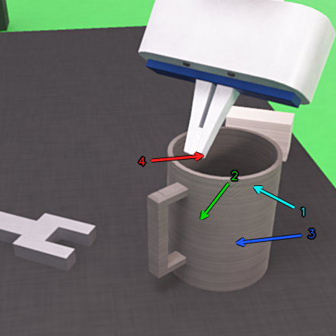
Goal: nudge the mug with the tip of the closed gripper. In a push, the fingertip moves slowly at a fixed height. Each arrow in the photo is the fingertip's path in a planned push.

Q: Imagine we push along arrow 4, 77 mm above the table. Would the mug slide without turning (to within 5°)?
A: No
